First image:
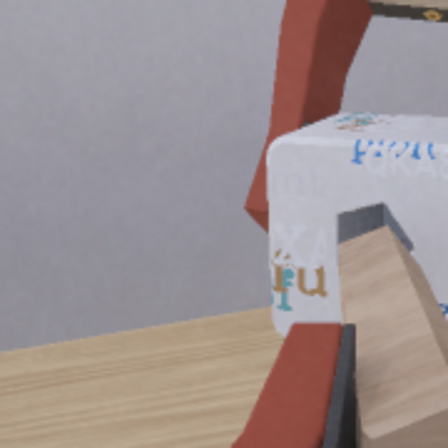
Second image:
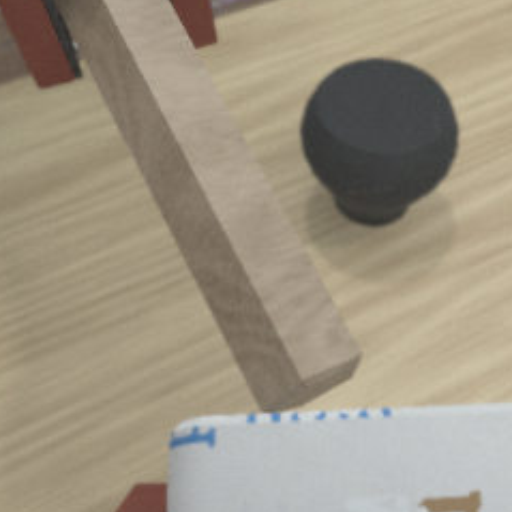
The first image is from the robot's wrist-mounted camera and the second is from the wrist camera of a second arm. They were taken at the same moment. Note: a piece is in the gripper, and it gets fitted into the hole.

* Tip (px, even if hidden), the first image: (375, 267)
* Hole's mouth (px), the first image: (371, 244)
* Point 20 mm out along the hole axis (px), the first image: (333, 273)
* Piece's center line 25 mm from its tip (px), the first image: (384, 300)
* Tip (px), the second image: (318, 389)
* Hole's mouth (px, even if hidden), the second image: (352, 446)
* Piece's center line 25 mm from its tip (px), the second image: (246, 253)
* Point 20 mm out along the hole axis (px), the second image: (345, 319)
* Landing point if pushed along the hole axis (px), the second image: (321, 450)
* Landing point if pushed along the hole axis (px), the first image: (390, 253)
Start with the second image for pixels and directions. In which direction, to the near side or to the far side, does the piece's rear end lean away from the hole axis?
Near side
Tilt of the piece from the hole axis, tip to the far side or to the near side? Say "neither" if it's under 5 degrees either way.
Far side
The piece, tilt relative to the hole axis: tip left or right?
Right
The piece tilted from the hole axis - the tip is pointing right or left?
Right
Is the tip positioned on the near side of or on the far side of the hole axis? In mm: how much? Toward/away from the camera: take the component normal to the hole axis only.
Far side, 1.5 mm
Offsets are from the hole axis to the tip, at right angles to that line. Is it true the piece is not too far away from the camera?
No
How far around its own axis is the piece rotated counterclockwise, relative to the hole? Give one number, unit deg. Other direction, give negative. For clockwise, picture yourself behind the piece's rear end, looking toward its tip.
2
